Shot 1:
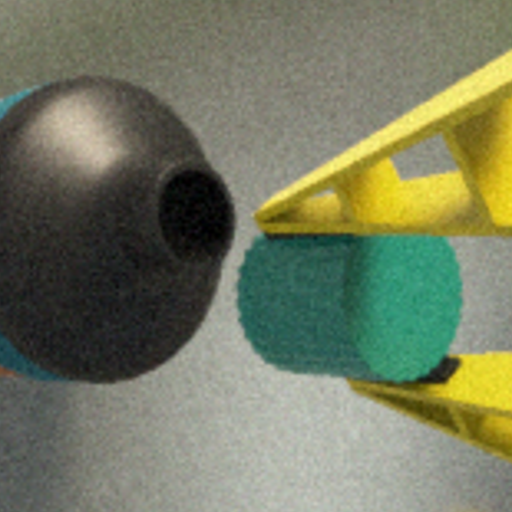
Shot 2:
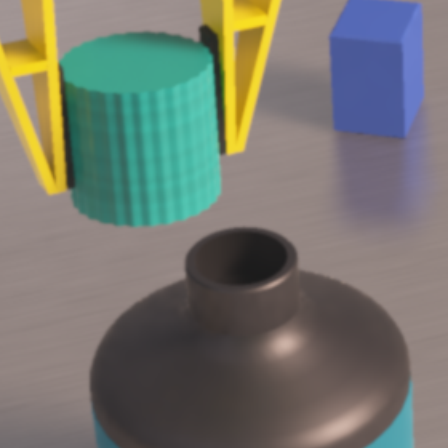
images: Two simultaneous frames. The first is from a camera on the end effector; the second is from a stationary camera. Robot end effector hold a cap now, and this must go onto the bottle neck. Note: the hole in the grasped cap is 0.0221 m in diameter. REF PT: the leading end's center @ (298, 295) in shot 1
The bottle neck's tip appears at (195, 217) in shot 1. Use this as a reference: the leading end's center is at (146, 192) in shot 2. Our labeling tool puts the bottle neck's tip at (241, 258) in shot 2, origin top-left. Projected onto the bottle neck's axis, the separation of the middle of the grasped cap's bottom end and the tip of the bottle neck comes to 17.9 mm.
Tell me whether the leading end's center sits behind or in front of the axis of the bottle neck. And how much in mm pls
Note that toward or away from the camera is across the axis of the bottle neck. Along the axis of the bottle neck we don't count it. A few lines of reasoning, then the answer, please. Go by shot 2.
Shot 2: leading end at (146, 192), bottle neck at (241, 258)
Shot 1: leading end at (298, 295), bottle neck at (195, 217)
Let g be the gap along the axis, d the offset away from shot 2's camera, and s the offset to the right in shot 2
s ≈ -16.0 mm
In shot 2 it looks 13.0 mm out along the axis: 0.82 g + 0.58 d + 0.01 s = 13.0
In shot 1 it looks 15.7 mm out along the axis: 0.67 g - 0.73 d - 0.12 s = 15.7
Solving: g = 17.8 mm, d = -2.5 mm
So: 2.5 mm in front
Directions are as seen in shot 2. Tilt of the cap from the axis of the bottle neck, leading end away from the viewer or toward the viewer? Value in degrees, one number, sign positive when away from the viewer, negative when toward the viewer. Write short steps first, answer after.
Leading end at (146, 192)
20 mm back along its center line: (137, 89)
If it were straight, that would be at (135, 96)
The difference has a component of 7.8 px away from the viewer
At about 3.02 px/mm, that's 7.8 / 3.02 = 2.6 mm
Its tail end leans asin(2.6 / 20) = 7° that way, so its leading end points toward the viewer
So: -7
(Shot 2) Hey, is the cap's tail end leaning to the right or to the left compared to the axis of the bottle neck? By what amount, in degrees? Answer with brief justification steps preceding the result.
Leading end at (146, 192)
20 mm back along its center line: (137, 89)
If it were straight, that would be at (135, 96)
The difference has a component of 1.8 px to the right
At about 5.77 px/mm, that's 1.8 / 5.77 = 0.3 mm
Its tail end leans asin(0.3 / 20) = 1° that way, so its leading end points to the left
So: 1° right
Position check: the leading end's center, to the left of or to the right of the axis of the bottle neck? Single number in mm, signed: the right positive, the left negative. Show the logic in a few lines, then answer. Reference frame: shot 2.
Leading end at (146, 192), bottle neck at (241, 258)
Gap along the axis ≈ 17.9 mm
Pushed straight on, it lands at (155, 273)
Its miss has a component of 87.2 px to the left
Scale that way ≈ 5.45 px/mm
Offset = 87.2 / 5.45 = 16.0 mm
So: -16.0
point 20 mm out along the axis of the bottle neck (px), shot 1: (276, 207)
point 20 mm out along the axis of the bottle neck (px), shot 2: (233, 167)
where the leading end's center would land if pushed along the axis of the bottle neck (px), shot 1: (225, 298)
